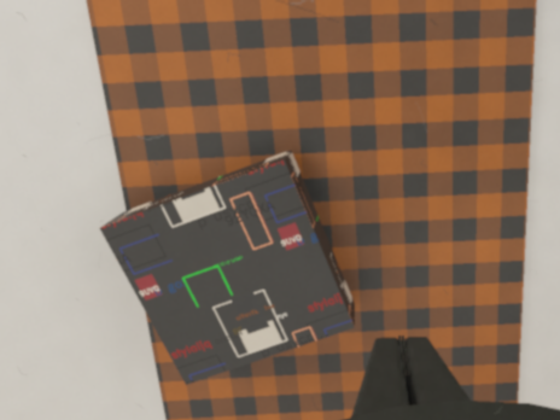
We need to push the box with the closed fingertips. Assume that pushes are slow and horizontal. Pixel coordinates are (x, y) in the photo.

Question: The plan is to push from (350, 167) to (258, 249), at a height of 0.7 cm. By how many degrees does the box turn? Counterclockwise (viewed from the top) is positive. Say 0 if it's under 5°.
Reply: 0
